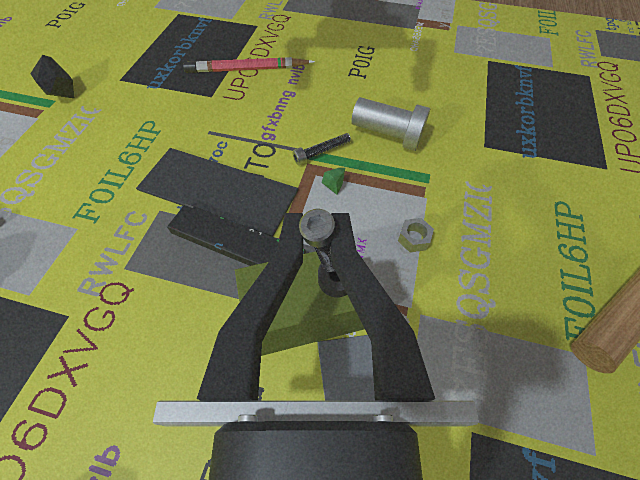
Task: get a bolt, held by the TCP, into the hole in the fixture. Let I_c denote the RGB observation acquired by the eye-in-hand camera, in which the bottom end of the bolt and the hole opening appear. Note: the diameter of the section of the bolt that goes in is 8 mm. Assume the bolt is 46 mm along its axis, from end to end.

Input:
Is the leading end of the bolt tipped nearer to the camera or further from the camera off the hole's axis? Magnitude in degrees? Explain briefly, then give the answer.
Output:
Leading end at (331, 264)
30 mm back along its center line: (322, 240)
If it were straight, that would be at (333, 229)
The difference has a component of 11.5 px nearer to the camera
At about 2.2 px/mm, that's 11.5 / 2.2 = 5.2 mm
Its back end leans asin(5.2 / 30) = 10° that way, so its leading end points further from the camera
Final answer: 10° further

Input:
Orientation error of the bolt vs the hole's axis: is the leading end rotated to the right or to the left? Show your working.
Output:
Leading end at (331, 264)
30 mm back along its center line: (322, 240)
If it were straight, that would be at (333, 229)
The difference has a component of 9.5 px to the left
At about 2.59 px/mm, that's 9.5 / 2.59 = 3.7 mm
Its back end leans asin(3.7 / 30) = 7° that way, so its leading end points to the right
Final answer: Right

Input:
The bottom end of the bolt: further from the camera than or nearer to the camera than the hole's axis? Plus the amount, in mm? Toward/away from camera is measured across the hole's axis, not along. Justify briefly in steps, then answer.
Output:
Leading end at (331, 264), hole at (337, 272)
Gap along the axis ≈ 9.8 mm
Pushed straight in, it lands at (330, 273)
Its miss has a component of 1.6 px nearer to the camera
Scale that way ≈ 1.86 px/mm
Offset = 1.6 / 1.86 = 0.9 mm
Final answer: 0.9 mm nearer

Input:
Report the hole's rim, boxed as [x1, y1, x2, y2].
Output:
[328, 264, 346, 280]

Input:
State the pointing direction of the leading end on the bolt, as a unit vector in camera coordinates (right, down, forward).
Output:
[0.14, 0.36, 0.92]

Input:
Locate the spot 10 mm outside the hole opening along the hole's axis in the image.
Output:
(338, 263)

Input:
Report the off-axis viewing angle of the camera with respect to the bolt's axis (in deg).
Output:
19

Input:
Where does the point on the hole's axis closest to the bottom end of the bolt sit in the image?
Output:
(338, 263)
